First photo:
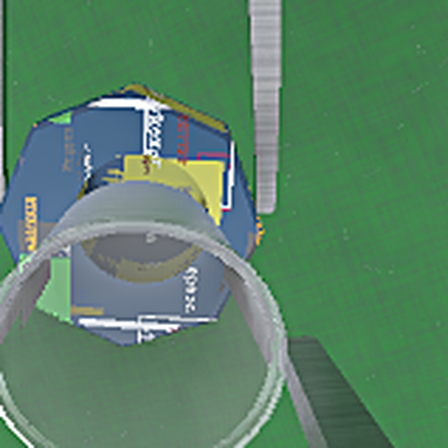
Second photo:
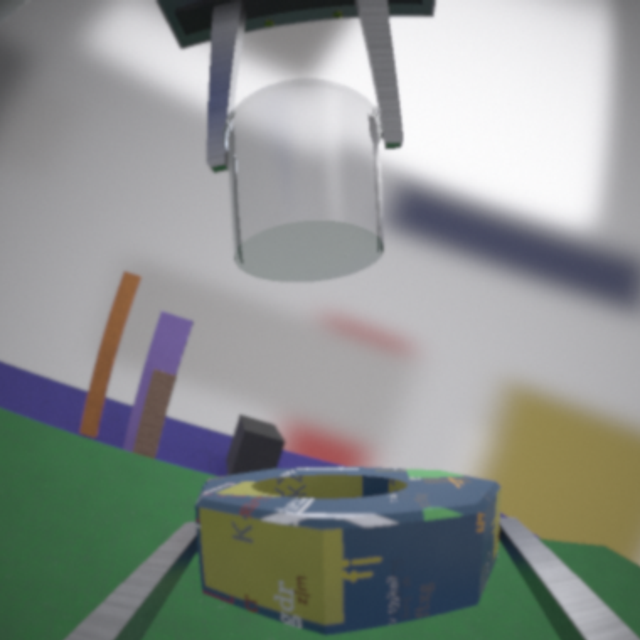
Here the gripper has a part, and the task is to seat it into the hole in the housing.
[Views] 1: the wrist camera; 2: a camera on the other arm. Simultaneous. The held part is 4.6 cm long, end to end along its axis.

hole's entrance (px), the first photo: (141, 220)
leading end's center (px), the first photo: (137, 268)
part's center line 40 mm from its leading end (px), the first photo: (134, 351)
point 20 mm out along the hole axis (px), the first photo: (134, 241)
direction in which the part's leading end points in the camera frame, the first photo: [0.01, -0.18, 0.98]
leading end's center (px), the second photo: (309, 256)
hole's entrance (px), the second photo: (329, 484)
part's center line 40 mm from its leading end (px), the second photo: (303, 147)
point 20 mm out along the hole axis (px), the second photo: (329, 413)
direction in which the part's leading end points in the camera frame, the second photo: [0.09, 1.00, -0.03]
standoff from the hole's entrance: 63.0 mm
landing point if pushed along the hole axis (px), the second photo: (307, 489)
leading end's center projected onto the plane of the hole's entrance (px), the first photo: (155, 195)
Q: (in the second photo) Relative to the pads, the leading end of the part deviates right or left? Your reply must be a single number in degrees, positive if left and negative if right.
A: 0
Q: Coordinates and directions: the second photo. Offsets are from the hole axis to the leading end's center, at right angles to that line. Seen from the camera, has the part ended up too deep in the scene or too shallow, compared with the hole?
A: Too shallow
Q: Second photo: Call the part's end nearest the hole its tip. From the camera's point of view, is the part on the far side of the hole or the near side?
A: The near side
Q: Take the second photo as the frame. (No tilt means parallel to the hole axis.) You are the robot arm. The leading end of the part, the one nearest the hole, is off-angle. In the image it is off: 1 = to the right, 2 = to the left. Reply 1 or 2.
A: 1
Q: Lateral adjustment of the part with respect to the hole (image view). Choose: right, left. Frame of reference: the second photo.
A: Right
